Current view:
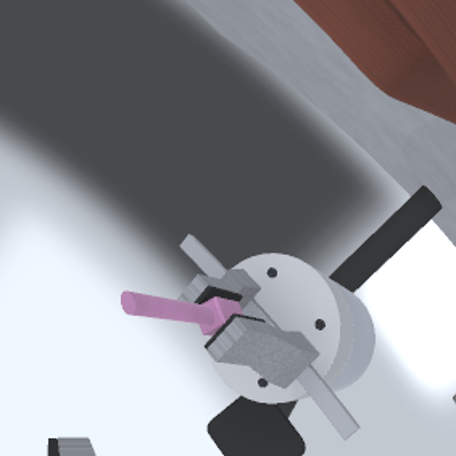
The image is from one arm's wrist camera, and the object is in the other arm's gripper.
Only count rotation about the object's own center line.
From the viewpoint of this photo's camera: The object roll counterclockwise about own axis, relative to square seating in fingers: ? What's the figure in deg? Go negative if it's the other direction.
-19.8
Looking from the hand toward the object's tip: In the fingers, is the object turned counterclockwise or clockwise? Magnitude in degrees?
19.8 deg counterclockwise
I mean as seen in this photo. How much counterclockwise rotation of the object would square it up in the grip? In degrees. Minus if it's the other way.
19.8
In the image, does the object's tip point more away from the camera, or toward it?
Toward
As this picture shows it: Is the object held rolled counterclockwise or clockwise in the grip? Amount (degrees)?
19.8 deg clockwise
